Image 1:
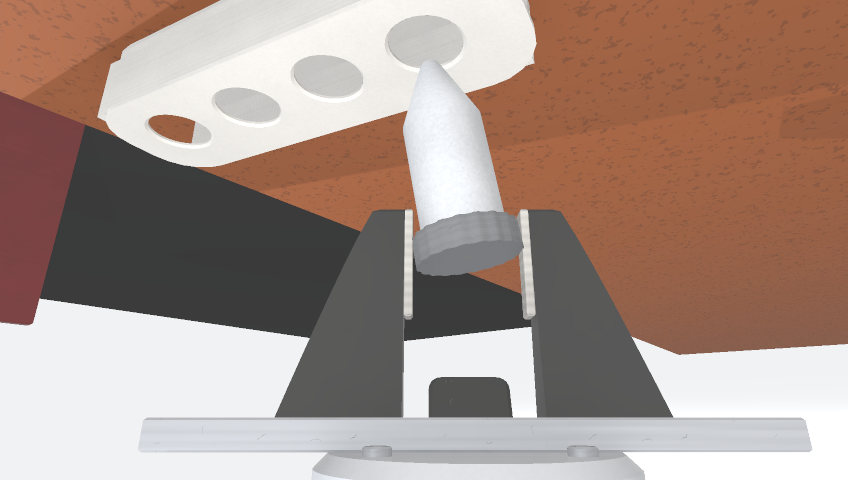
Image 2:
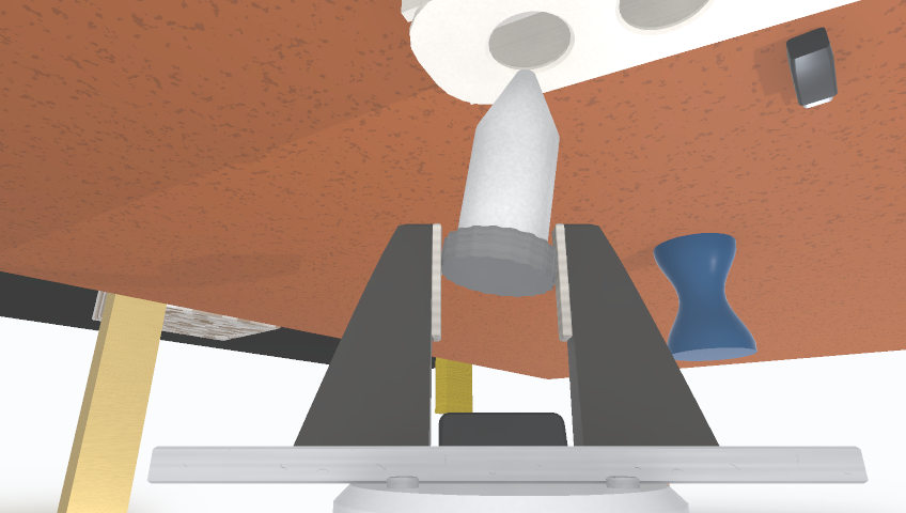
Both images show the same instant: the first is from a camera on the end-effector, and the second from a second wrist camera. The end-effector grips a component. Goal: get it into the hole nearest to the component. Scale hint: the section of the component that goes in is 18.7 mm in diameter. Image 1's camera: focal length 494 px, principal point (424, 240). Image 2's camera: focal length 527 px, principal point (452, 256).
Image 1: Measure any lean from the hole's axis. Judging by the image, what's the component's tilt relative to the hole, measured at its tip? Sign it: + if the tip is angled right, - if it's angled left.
-10°
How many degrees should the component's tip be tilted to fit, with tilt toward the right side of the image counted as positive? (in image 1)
10°
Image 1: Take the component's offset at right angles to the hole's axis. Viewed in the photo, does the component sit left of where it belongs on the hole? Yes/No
No
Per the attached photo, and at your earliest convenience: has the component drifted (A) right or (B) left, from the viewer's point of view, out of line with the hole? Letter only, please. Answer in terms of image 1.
A
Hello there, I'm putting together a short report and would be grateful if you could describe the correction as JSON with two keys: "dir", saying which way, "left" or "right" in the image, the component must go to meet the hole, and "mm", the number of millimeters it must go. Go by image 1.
{"dir": "left", "mm": 1.0}
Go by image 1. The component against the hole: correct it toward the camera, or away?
away
